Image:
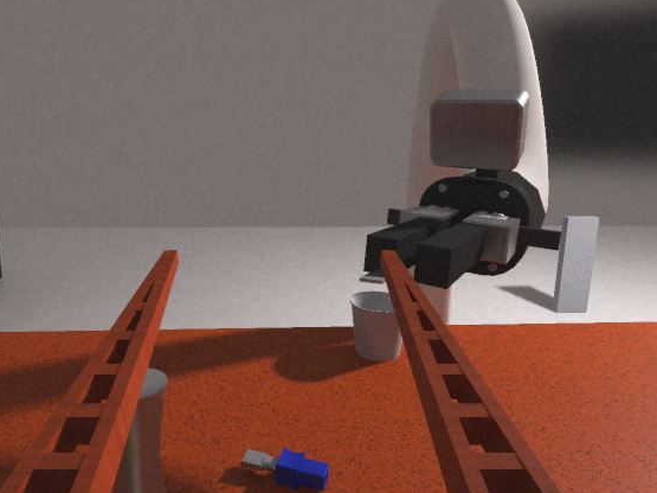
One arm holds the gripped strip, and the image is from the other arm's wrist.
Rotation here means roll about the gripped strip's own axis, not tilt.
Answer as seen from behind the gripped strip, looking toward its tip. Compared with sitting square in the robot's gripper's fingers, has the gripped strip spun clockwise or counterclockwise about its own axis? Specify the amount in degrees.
clockwise, 6 degrees
